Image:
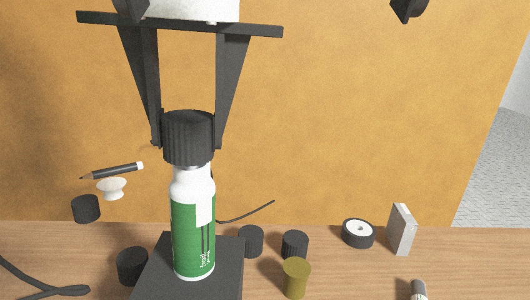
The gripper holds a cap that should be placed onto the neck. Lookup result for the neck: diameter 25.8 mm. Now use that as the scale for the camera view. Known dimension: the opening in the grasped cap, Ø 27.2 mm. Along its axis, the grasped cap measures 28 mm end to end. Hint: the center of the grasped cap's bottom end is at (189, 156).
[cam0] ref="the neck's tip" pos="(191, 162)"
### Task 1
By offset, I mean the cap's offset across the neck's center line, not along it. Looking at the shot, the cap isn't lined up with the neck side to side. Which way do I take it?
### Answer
Right
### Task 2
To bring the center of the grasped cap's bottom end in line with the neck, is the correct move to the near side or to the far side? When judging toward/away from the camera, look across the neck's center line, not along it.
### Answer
Far side
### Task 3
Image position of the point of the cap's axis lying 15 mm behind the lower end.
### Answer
(188, 134)
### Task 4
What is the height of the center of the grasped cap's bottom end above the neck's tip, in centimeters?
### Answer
0.90
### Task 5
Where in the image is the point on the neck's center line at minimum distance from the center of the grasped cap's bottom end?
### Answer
(191, 150)
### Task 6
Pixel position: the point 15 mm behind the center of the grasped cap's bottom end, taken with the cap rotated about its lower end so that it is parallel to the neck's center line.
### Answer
(188, 135)
